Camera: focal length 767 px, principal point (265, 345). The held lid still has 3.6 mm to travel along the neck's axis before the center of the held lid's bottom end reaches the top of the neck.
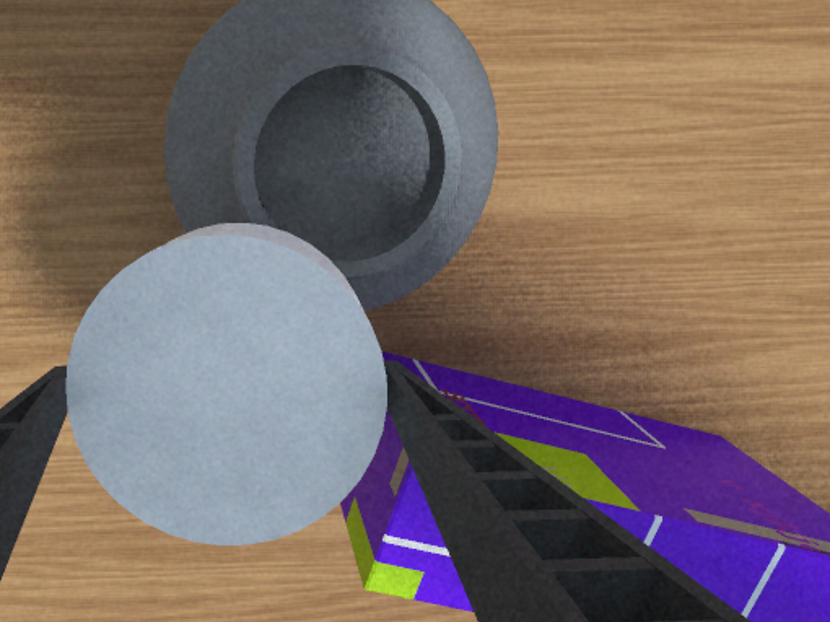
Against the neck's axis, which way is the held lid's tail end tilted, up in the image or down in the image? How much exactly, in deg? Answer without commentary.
6 degrees up
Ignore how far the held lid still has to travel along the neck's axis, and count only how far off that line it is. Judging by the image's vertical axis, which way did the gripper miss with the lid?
Down
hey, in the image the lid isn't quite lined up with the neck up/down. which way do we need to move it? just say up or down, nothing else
up
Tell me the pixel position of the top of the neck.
(349, 167)
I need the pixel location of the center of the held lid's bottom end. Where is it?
(239, 353)
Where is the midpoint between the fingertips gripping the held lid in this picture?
(228, 377)
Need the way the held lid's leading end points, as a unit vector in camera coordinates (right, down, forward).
[0.04, -0.22, 0.98]
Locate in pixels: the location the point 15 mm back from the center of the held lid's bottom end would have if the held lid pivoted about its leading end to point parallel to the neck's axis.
(240, 382)
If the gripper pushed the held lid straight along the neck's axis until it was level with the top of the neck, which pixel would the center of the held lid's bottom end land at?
(238, 347)
